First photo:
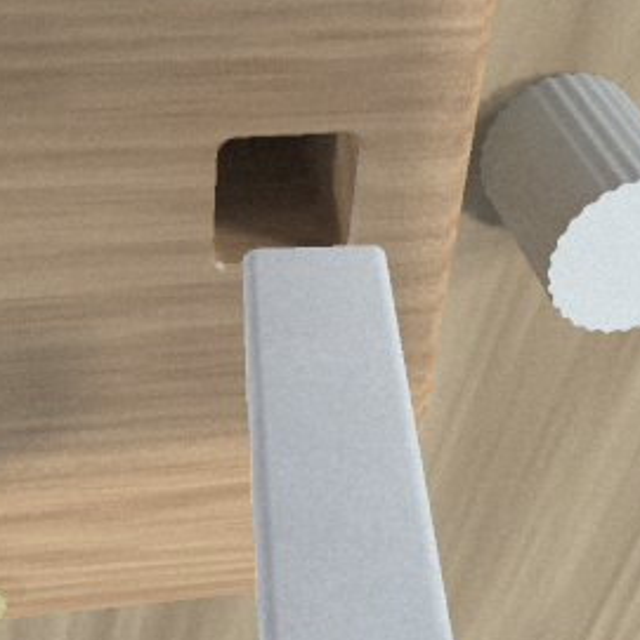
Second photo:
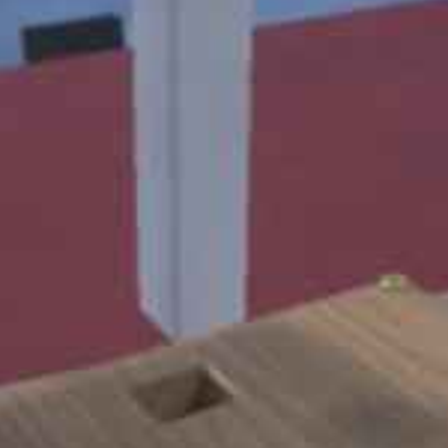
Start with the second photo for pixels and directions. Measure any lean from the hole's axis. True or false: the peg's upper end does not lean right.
false

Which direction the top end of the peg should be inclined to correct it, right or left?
It should be inclined to the left.

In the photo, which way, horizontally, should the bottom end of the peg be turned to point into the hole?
Right

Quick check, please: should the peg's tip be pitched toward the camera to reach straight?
Yes

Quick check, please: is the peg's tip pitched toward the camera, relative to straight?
No

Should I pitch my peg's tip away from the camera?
No.

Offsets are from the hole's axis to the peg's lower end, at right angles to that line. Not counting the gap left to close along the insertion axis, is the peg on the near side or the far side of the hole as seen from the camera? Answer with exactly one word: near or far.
far

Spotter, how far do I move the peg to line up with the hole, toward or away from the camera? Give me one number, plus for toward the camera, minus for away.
+1 mm

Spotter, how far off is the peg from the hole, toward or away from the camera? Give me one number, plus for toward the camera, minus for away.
-1 mm

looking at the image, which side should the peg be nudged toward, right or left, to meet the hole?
left

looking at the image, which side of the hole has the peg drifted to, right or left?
right

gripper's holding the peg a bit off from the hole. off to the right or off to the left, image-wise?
to the right

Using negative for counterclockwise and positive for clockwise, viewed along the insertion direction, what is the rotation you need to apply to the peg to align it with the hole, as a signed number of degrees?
+4°

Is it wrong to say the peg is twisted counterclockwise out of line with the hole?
No

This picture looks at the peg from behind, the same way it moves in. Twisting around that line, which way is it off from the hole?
Counterclockwise.
